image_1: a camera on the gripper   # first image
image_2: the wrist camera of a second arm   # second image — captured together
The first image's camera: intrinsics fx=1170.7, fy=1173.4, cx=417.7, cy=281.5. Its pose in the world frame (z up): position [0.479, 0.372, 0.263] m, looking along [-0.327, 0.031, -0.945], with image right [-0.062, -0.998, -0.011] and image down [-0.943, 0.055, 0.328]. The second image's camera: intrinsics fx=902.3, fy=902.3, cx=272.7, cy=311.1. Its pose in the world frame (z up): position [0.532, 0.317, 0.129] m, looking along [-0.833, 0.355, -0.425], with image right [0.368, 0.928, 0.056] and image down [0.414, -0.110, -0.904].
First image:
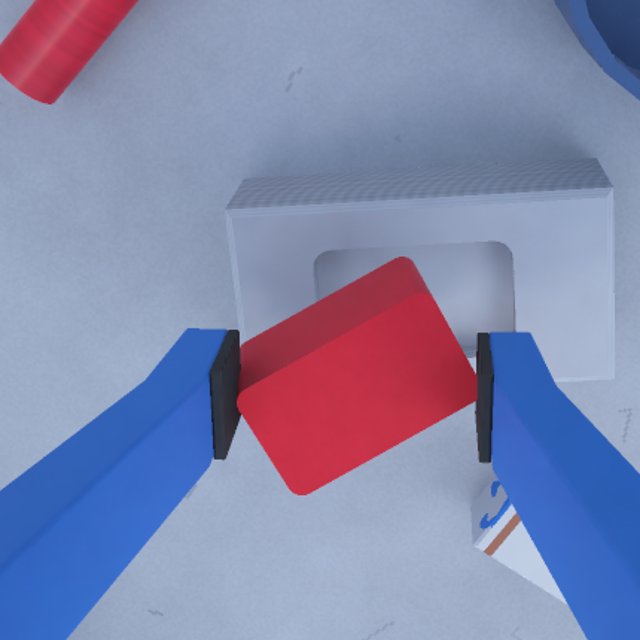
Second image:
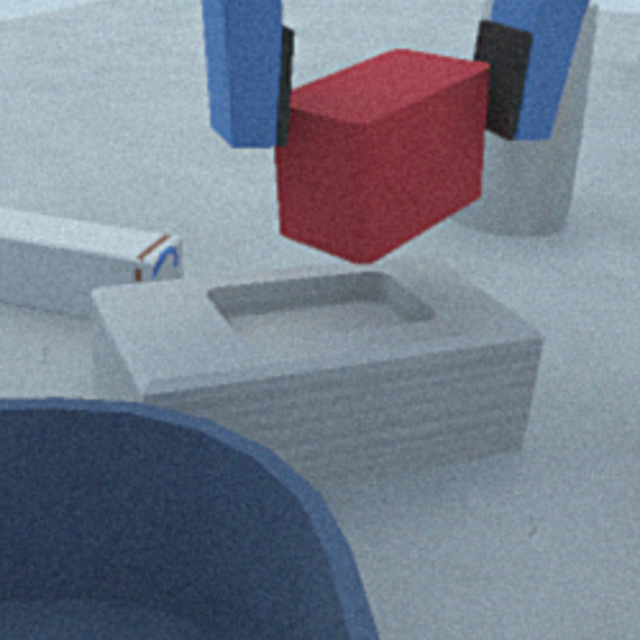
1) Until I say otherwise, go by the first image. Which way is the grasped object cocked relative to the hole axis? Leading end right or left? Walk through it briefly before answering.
Leading end at (348, 348)
20 mm back along its center line: (359, 389)
If it were straight, that would be at (339, 398)
The difference has a component of 18.7 px right
At about 6.58 px/mm, that's 18.7 / 6.58 = 2.8 mm
Its tail end leans asin(2.8 / 20) = 8° that way, so its leading end points left
=> Left

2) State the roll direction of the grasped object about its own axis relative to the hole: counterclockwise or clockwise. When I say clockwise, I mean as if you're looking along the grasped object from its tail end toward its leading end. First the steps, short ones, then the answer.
Across its leading end, its midline runs from (262, 396) to (434, 300)
Matched to the hole, that would run from (249, 359) to (445, 337)
So it's rolled about 24° counterclockwise
=> Counterclockwise

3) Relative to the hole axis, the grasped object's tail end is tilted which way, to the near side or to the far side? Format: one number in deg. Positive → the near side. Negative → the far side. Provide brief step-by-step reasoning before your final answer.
Leading end at (348, 348)
20 mm back along its center line: (359, 389)
If it were straight, that would be at (339, 398)
The difference has a component of 10.2 px to the near side
At about 6.01 px/mm, that's 10.2 / 6.01 = 1.7 mm
Its tail end leans asin(1.7 / 20) = 5° that way, so its leading end points to the far side
=> +5

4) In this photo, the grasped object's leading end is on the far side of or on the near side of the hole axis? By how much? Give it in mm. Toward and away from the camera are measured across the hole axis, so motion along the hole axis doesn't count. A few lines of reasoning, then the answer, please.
The first image: leading end at (348, 348), hole at (415, 304)
The second image: leading end at (382, 213), hole at (320, 303)
Let g be the gap along the axis, d the offset away from the first image's camera, and s the offset to the right in the first image
s ≈ -10.7 mm
In the first image it looks 7.9 mm out along the axis: 0.35 g + 0.94 d + 0.07 s = 7.9
In the second image it looks 16.1 mm out along the axis: 0.91 g + 0.4 d - 0.12 s = 16.1
Solving: g = 14.6 mm, d = 3.8 mm
=> 3.8 mm to the far side

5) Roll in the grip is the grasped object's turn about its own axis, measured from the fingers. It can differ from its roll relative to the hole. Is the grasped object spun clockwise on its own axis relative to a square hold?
No
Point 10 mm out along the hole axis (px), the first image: (414, 324)
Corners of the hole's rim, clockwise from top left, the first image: (311, 251), (512, 239), (517, 355), (322, 365)
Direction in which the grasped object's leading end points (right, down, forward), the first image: [-0.14, -0.26, 0.96]
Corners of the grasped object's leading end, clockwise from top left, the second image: (273, 233), (396, 168), (487, 194), (365, 268)
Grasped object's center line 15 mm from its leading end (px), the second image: (382, 128)
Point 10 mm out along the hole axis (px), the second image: (325, 248)
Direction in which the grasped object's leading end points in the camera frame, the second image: [0.07, 0.85, 0.52]
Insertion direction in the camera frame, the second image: [-0.06, 0.90, 0.42]
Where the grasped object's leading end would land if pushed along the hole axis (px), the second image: (373, 292)
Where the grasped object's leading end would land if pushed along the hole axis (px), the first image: (354, 317)

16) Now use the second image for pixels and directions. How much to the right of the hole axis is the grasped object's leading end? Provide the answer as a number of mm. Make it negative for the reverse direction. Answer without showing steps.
+9.0

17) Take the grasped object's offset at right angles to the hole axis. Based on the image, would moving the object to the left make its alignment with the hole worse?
No
